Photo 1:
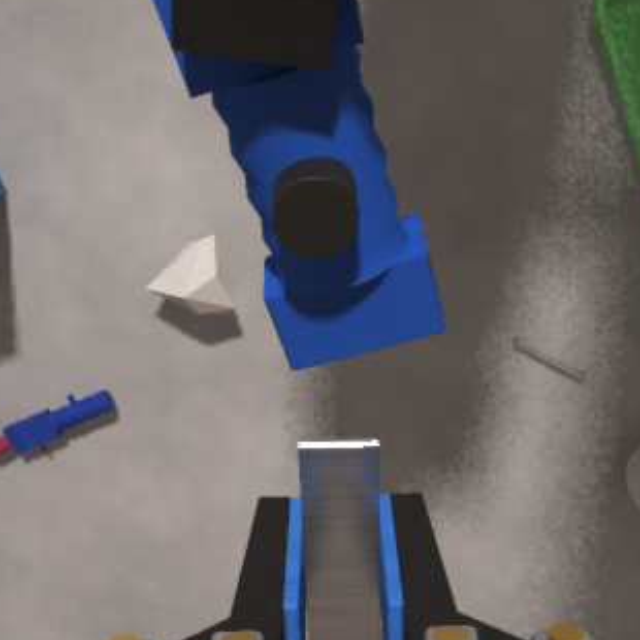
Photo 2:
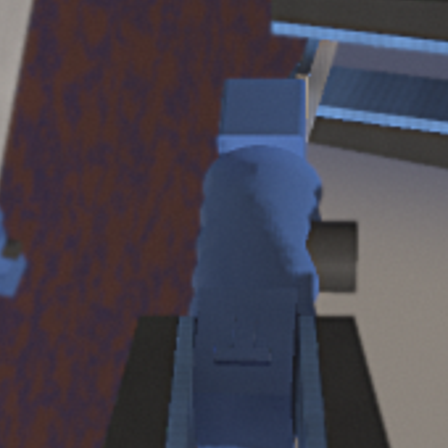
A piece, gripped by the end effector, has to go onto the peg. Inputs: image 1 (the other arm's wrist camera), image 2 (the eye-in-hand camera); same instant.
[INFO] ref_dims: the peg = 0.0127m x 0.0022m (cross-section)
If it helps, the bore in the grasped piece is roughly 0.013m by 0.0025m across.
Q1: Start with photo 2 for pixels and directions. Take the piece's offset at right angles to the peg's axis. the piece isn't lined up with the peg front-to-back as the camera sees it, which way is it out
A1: forward, toward the camera
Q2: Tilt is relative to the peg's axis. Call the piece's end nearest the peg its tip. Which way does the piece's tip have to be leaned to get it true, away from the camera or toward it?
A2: Away
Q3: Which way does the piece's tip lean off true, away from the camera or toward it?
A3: Toward
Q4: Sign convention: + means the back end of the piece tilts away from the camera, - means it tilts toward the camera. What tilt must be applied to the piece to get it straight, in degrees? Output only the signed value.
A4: -13
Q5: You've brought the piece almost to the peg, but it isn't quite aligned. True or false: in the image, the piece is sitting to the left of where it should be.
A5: True
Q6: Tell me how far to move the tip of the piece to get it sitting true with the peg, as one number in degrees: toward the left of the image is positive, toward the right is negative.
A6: -10°
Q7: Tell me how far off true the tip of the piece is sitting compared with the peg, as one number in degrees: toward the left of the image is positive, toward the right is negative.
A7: 10°
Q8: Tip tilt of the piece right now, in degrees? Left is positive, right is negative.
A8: +10°
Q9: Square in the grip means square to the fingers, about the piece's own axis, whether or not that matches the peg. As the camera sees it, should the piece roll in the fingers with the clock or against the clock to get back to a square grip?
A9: with the clock
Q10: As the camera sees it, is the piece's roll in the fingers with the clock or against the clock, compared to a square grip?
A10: against the clock
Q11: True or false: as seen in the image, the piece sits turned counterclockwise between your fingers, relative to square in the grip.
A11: True
